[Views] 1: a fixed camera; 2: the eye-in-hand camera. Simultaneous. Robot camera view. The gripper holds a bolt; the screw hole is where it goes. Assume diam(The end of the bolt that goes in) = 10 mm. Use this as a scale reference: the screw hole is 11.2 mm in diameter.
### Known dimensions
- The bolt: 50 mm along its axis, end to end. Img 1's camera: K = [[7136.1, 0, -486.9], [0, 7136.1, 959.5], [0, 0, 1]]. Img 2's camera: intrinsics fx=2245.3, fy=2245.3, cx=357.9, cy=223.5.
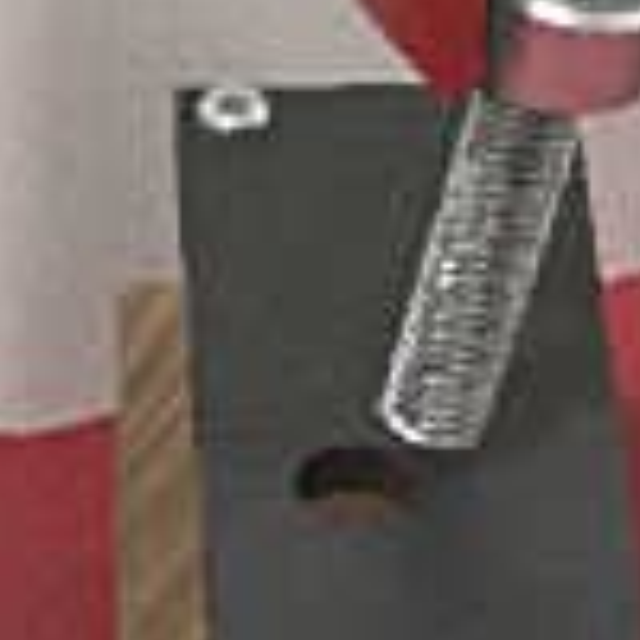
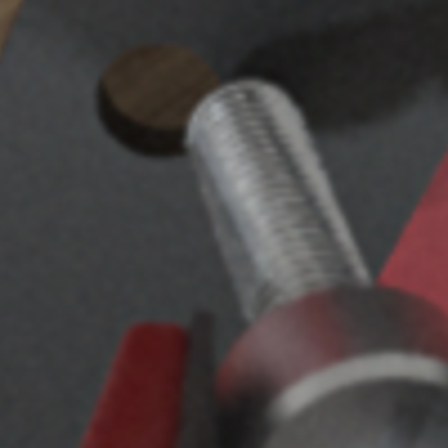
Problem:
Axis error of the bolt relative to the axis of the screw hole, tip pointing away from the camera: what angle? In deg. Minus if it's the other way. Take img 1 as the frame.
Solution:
-6
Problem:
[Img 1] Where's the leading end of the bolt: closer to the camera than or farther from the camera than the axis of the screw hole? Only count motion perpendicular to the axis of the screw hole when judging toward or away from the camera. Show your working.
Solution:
Img 1: tip at [431, 419], screw hole at [356, 484]
Img 2: tip at [243, 130], screw hole at [160, 102]
Let g be the gap along the axis, d the offset away from img 1's camera, and s the offset to the right in img 1
s ≈ 6.5 mm
In img 1 it looks 6.2 mm out along the axis: 0.76 g + 0.65 d = 6.2
In img 2 it looks 1.2 mm out along the axis: 0.46 g - 0.84 d + 0.29 s = 1.2
Solving: g = 5.1 mm, d = 3.6 mm
Answer: farther
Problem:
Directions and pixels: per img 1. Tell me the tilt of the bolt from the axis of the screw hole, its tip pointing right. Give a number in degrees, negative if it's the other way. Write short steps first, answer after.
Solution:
Tip at [431, 419]
30 mm back along its center line: [516, 148]
If it were straight, that would be at [449, 159]
The difference has a component of 66.3 px right
At about 11.38 px/mm, that's 66.3 / 11.38 = 5.8 mm
Its rear end leans asin(5.8 / 30) = 11° that way, so its tip points left
Answer: -11
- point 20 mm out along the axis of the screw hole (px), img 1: [365, 314]
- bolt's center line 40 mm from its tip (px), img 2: [344, 398]
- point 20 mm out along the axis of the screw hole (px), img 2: [140, 218]
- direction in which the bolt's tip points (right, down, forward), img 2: [-0.22, -0.50, 0.84]
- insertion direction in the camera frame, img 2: [0.00, -0.50, 0.86]
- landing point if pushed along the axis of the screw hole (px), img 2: [246, 103]
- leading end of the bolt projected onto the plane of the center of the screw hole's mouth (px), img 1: [429, 461]
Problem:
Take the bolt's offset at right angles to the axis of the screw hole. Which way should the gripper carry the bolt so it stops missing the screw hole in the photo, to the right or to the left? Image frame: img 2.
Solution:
It should carry it to the left.
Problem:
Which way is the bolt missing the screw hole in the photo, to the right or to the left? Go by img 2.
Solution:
It's missing it to the right.
